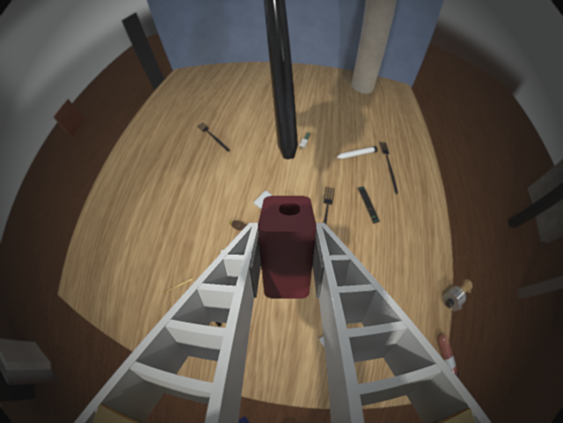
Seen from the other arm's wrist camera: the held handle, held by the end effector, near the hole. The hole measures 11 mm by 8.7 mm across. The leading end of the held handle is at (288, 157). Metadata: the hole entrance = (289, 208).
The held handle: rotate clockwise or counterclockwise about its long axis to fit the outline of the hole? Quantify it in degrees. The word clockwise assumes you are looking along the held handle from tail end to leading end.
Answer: Clockwise, 17°
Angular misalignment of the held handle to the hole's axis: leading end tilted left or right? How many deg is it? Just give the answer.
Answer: Right, 4°
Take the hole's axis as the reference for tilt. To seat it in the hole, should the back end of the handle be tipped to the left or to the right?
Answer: right
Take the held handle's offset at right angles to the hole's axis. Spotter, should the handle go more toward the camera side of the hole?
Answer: No
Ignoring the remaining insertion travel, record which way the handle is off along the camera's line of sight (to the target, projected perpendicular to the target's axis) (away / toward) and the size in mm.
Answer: Toward, 11.7 mm
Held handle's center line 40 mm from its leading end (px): (277, 31)
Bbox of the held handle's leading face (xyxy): [282, 155, 294, 159]
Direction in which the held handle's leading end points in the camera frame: [0.09, 0.88, 0.47]
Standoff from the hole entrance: 24.3 mm
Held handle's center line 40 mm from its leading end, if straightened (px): (287, 31)
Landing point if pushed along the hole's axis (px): (288, 223)
